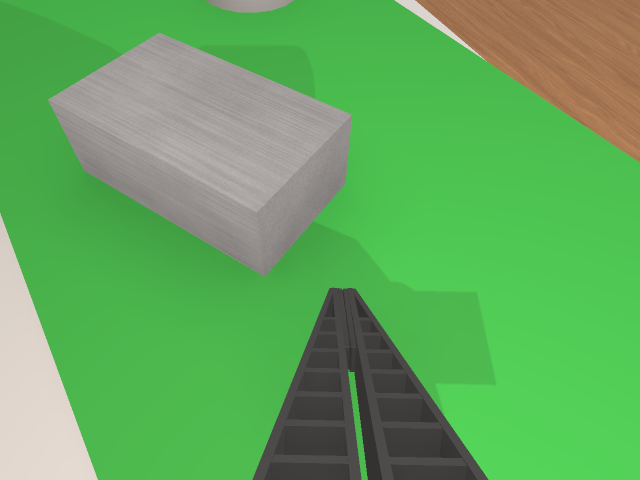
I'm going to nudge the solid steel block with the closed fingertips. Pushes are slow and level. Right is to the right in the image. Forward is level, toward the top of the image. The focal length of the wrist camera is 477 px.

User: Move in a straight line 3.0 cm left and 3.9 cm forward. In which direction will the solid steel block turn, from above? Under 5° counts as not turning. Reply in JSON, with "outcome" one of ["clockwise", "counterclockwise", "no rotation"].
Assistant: {"outcome": "no rotation"}
